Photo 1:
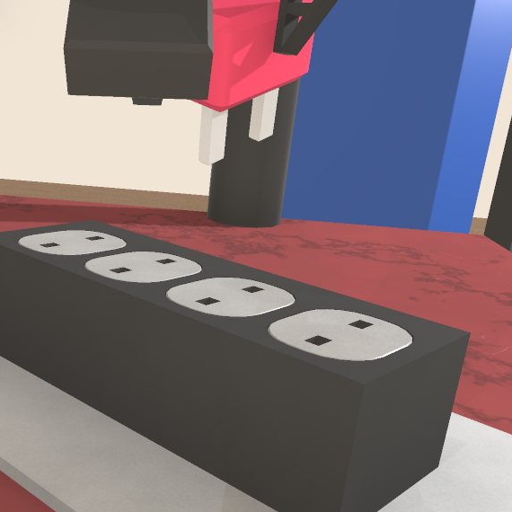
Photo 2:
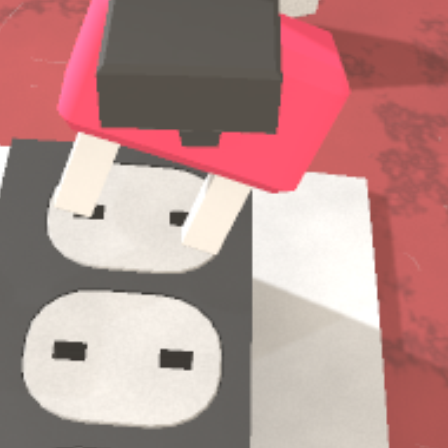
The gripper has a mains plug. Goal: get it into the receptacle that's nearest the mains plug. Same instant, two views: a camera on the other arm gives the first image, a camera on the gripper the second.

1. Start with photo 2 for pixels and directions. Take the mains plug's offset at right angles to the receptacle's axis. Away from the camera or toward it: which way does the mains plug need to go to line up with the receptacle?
away
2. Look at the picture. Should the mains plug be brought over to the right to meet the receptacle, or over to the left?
left
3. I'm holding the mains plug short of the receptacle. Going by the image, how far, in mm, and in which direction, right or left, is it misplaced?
1.1 mm, right
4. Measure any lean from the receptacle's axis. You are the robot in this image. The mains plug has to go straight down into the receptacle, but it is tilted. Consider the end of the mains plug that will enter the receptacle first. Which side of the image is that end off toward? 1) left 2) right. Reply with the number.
1
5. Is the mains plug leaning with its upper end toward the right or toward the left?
Its upper end is leaning toward the right.
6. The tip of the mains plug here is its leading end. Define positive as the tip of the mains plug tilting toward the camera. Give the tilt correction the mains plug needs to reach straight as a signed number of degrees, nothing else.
-12.0
